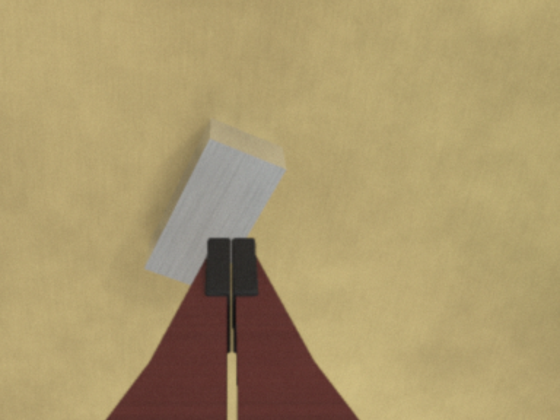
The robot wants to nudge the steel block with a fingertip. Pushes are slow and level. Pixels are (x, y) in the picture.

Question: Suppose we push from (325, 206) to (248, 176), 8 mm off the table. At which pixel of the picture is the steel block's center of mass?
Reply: (212, 208)

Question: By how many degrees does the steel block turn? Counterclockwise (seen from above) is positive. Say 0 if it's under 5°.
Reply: 23
